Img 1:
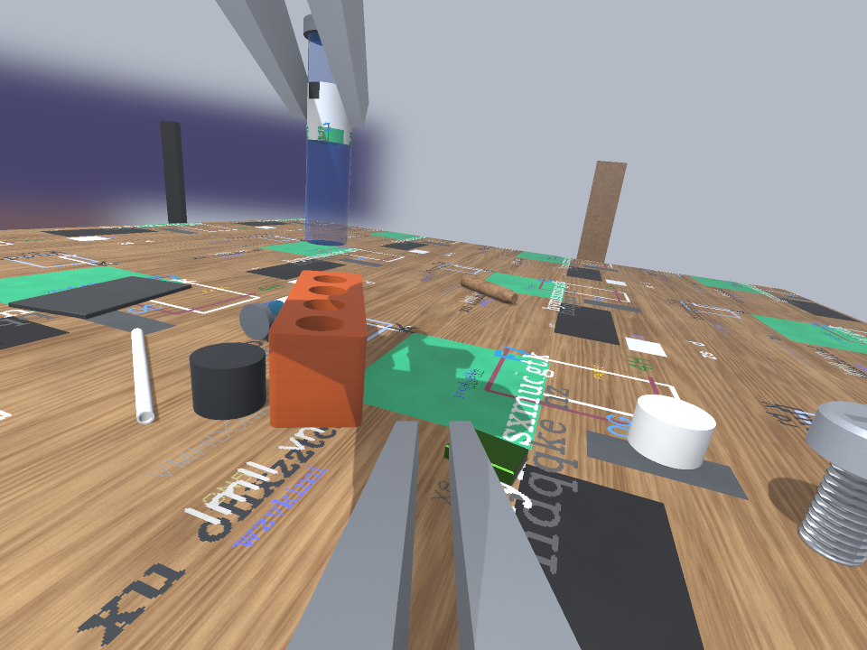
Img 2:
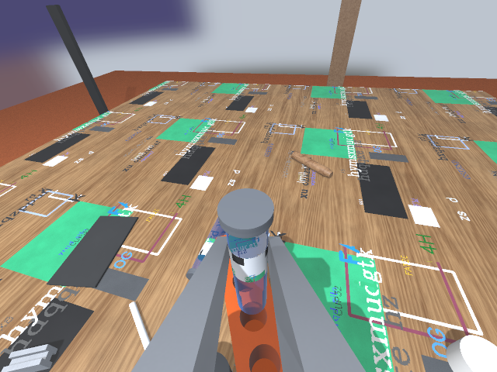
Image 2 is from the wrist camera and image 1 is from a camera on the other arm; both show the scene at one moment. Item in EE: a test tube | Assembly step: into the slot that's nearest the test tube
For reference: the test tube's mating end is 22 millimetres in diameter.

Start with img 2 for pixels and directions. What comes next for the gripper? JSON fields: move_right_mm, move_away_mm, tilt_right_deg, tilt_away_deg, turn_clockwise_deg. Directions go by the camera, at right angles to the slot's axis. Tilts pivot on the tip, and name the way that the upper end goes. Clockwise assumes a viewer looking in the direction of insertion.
{"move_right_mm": 0.0, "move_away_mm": 0.6, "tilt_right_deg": 0, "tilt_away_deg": 0, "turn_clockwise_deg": 0}
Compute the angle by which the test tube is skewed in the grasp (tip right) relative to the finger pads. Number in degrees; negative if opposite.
2
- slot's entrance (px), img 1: (324, 304)
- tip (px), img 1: (326, 242)
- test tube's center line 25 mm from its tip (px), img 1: (327, 194)
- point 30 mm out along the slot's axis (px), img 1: (326, 251)
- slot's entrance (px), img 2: (253, 315)
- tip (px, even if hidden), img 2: (252, 299)
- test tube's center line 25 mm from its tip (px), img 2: (250, 283)
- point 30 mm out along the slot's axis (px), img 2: (252, 301)
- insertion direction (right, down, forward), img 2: [0.04, 0.76, 0.65]
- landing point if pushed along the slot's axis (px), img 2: (253, 316)
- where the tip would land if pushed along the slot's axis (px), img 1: (324, 304)
